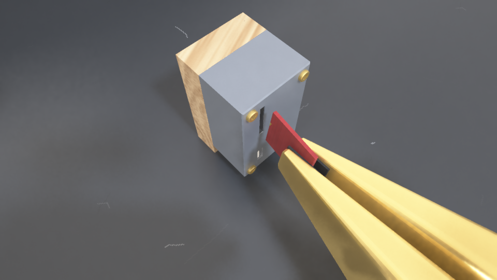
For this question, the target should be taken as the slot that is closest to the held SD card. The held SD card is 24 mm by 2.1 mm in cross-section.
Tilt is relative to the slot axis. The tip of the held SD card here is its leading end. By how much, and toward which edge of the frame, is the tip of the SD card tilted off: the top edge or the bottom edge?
7° toward the top edge
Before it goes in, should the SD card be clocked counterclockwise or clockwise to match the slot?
counterclockwise
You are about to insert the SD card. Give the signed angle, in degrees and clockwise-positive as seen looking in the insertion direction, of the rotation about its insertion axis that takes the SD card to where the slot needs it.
-9°
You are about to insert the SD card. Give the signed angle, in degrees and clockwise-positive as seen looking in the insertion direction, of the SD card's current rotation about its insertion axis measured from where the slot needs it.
+9°
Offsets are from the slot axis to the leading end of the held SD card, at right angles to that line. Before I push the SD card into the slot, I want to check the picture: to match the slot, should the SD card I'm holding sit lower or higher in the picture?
lower
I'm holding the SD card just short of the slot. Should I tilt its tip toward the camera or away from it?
Toward the camera.
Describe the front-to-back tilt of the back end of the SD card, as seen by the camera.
Leaning toward the camera
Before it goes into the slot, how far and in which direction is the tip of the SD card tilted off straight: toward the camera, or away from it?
4° away from the camera
